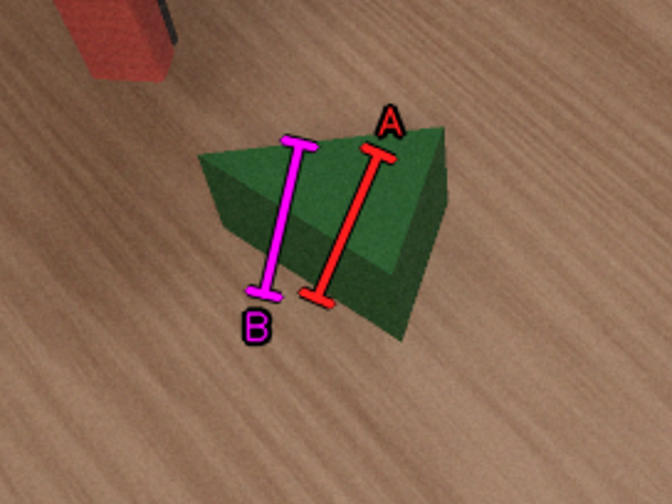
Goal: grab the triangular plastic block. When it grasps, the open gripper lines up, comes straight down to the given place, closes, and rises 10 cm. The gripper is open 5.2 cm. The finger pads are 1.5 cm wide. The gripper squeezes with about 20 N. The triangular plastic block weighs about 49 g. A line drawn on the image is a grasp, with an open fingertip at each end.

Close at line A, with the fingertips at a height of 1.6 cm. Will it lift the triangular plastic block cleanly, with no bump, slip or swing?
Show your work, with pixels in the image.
Open fingertips: (316, 298) and (378, 153)
Way in: clear.
The fingers overlap it by 1.8 cm from their tips.
Width at the pads: 3.8 cm
Once gripped, the pads press on it about 20° from head-on.
Weight: about 49 g
Center of mass: (350, 220), 0.1 cm horizontally from the middle of where it's gripped
The pads can hold that.
Answer: Yes
